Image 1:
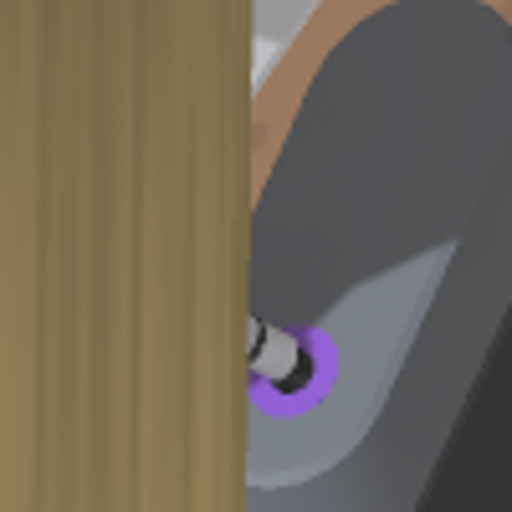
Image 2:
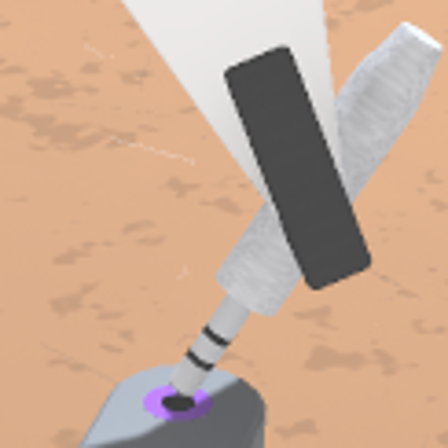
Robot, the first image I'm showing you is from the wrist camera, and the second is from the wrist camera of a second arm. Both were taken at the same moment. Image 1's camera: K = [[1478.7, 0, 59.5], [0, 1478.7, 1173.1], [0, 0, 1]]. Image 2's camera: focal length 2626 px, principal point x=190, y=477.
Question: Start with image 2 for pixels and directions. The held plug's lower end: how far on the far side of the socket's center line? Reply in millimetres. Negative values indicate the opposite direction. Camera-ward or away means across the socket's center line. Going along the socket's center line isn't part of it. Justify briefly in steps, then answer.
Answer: Image 2: lower end at x=179, y=390, socket at x=178, y=402
Image 1: lower end at x=286, y=360, socket at x=291, y=371
Let g be the gap along the axis, d the offset away from image 2's camera, and s the offset to the right in image 2
s ≈ 0.1 mm
In image 2 it looks 1.4 mm out along the axis: 0.86 g + 0.52 d = 1.4
In image 1 it looks 1.0 mm out along the axis: 0.55 g - 0.73 d + 0.41 s = 1.0
Solving: g = 1.7 mm, d = -0.1 mm
=> -0.1
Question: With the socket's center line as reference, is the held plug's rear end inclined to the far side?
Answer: Yes
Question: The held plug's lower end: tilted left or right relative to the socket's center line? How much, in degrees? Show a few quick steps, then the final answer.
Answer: Lower end at x=179, y=390
30 mm back along its center line: x=323, y=181
If it were straight, that would be at x=184, y=156
The difference has a component of 140.3 px right
At about 9.0 px/mm, that's 140.3 / 9.0 = 15.6 mm
Its rear end leans asin(15.6 / 30) = 31° that way, so its lower end points left
=> 31° left
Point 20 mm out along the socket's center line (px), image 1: x=237, y=218
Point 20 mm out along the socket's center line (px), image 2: x=181, y=250
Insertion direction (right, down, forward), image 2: [-0.02, 0.84, 0.54]
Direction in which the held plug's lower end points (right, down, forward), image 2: [-0.54, 0.77, 0.34]
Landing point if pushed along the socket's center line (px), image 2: x=179, y=402
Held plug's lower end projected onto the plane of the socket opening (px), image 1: x=290, y=371
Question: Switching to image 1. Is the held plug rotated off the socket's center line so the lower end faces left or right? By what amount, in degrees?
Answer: 31° right
